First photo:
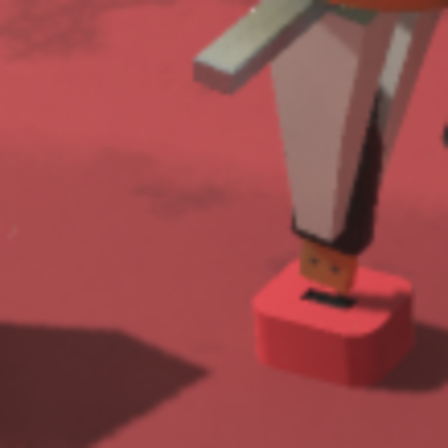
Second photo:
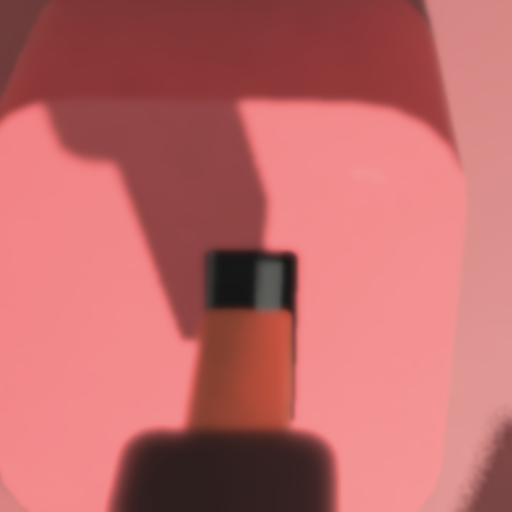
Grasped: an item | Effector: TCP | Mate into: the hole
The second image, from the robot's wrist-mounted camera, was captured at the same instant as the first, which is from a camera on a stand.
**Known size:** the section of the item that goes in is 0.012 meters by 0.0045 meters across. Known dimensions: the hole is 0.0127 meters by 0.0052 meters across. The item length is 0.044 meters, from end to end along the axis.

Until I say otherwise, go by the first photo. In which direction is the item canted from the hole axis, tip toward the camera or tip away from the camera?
away
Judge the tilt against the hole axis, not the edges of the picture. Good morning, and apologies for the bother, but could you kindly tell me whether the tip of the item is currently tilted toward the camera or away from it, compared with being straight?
Away
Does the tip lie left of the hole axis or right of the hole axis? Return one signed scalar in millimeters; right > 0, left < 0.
0
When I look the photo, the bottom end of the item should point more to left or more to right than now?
right
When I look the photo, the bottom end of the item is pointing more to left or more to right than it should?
left
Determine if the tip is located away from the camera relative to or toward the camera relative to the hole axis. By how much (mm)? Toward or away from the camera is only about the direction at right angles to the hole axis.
0 mm
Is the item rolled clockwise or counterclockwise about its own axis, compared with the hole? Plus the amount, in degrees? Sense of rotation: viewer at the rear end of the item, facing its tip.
counterclockwise, 1°
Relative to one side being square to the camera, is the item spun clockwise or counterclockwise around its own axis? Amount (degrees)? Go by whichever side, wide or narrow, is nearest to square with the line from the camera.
Unclear from this view: probably between 32° clockwise and 2° counterclockwise. A closer look or another angle would help.
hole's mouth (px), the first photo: [328, 299]
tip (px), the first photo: [326, 280]
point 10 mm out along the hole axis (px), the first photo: [325, 261]
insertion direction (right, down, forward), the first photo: [-0.06, 0.81, 0.58]
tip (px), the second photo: [246, 411]
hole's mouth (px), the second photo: [250, 340]
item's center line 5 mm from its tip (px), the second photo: [240, 478]
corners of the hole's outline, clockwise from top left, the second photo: [203, 247], [300, 249], [294, 425], [205, 424]
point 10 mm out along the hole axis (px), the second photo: [241, 491]
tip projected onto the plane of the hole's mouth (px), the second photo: [251, 341]
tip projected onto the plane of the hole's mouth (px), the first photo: [328, 299]
